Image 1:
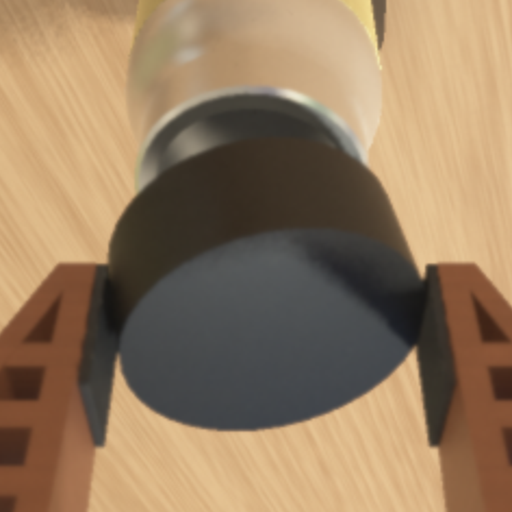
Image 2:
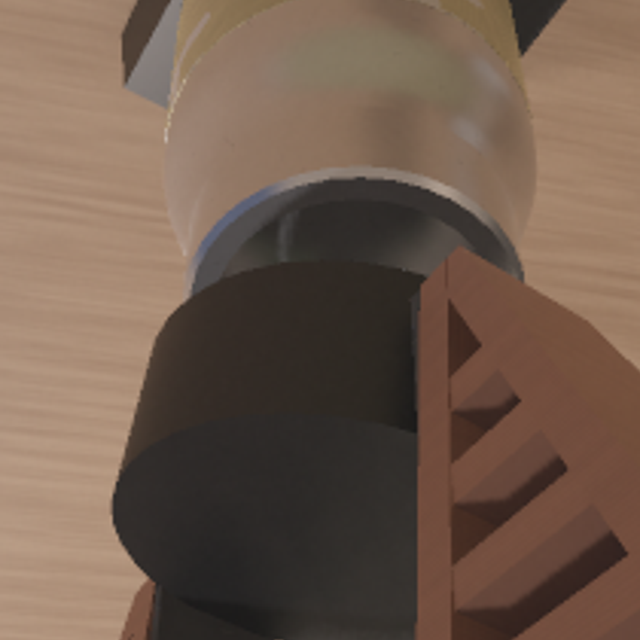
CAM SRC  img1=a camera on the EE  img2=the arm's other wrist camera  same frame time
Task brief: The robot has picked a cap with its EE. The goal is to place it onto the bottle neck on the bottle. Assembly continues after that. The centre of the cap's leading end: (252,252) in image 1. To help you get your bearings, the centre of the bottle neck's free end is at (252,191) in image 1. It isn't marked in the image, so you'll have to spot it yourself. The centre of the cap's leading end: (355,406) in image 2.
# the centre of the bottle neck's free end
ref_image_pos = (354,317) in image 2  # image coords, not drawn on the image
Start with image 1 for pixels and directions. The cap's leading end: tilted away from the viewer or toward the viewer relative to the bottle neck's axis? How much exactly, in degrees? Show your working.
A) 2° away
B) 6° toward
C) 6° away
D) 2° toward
Leading end at (252,252)
10 mm back along its center line: (268,311)
If it were straight, that would be at (251,309)
The difference has a component of 2.4 px away from the viewer
At about 5.68 px/mm, that's 2.4 / 5.68 = 0.4 mm
Its tail end leans asin(0.4 / 10) = 2° that way, so its leading end points toward the viewer
Final answer: D

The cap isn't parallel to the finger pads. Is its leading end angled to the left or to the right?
Left

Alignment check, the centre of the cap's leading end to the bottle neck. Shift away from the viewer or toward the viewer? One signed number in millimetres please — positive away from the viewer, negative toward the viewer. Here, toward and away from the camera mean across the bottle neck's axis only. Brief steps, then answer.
Image 1: leading end at (252,252), bottle neck at (252,191)
Image 2: leading end at (355,406), bottle neck at (354,317)
Let g be the gap along the axis, d the offset away from image 1's camera, and s the offset to the right in image 1
s ≈ 0.1 mm
In image 1 it looks 7.6 mm out along the axis: 0.64 g + 0.77 d = 7.6
In image 2 it looks 7.7 mm out along the axis: 0.66 g - 0.46 d + 0.59 s = 7.7
Solving: g = 11.7 mm, d = 0.2 mm
Final answer: -0.2
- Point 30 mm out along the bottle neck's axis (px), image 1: (249,362)
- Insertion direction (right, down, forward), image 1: [0.00, -0.76, 0.65]
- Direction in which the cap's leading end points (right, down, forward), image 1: [-0.19, -0.78, 0.60]
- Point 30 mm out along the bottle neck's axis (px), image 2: (363,569)
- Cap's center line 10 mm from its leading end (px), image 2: (340,500)
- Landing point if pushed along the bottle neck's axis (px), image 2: (352,317)
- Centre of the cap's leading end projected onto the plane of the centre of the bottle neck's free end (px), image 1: (253,192)
